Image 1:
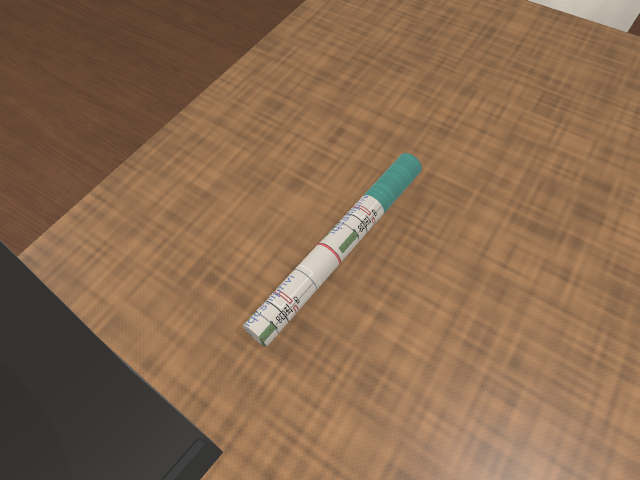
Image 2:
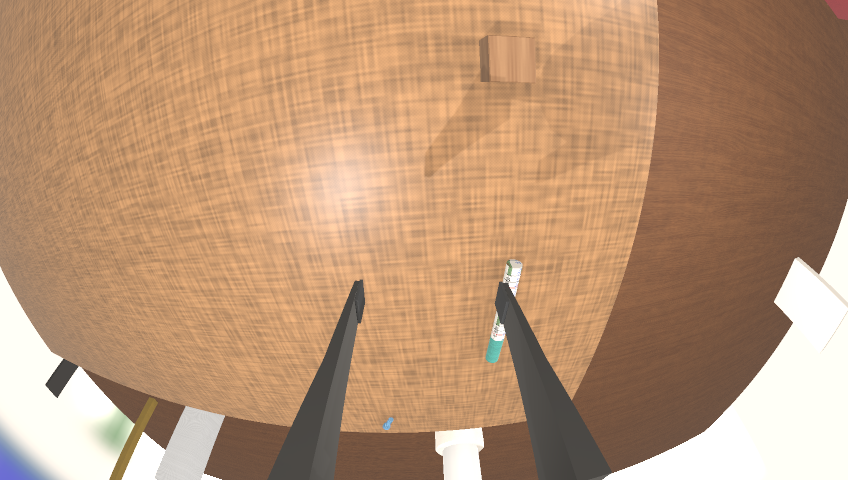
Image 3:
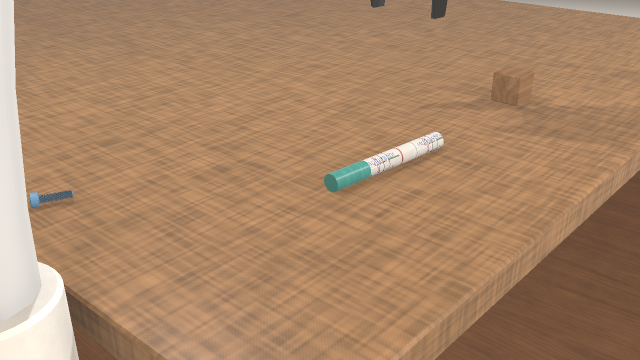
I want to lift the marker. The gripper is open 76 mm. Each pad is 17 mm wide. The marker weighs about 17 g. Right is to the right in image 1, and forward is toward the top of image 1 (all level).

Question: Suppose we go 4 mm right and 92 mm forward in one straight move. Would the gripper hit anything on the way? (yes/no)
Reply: no
